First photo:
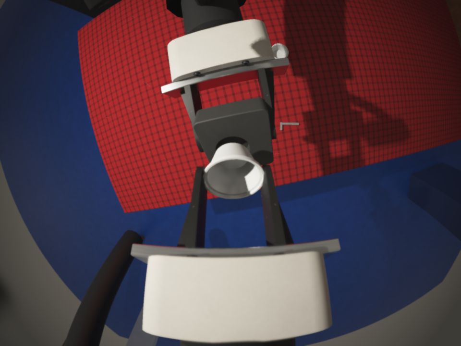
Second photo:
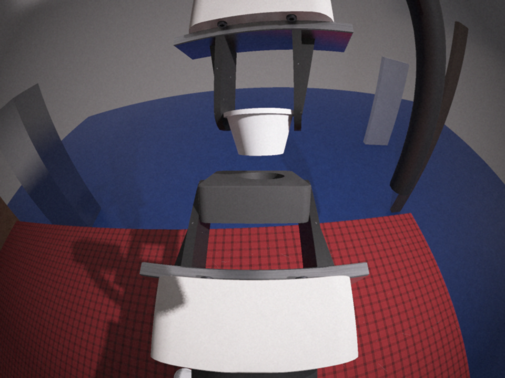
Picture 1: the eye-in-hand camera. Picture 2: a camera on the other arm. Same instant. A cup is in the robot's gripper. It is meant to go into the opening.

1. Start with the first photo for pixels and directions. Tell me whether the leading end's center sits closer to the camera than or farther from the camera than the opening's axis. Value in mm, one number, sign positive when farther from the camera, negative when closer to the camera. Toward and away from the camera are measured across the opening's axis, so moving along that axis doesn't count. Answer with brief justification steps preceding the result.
The first photo: leading end at (232, 156), opening at (232, 149)
The second photo: leading end at (260, 153), opening at (261, 175)
Let g be the gap along the axis, d the offset away from the first photo's camera, and s the offset to the right in the first photo
s ≈ -0.4 mm
In the first photo it looks 4.4 mm out along the axis: 0.69 g + 0.73 d = 4.4
In the second photo it looks 11.3 mm out along the axis: 0.99 g + 0.15 d + 0.02 s = 11.3
Solving: g = 12.3 mm, d = -5.6 mm
Answer: -5.6
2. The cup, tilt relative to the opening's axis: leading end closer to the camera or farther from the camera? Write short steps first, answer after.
If it were straight, the cup would be seen about 45° from end-on
It's seen about 42° from end-on
Its tail end leans 45 - 42 = 3° closer to the camera, so its leading end points farther from the camera
Answer: Farther
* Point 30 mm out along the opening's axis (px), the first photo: (234, 184)
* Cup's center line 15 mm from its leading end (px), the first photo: (233, 173)
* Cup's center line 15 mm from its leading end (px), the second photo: (260, 123)
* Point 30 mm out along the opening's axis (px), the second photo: (261, 119)
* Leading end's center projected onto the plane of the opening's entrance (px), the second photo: (260, 177)
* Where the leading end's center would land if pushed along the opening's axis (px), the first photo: (231, 144)
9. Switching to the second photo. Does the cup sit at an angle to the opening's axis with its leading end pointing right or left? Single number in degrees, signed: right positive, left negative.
2
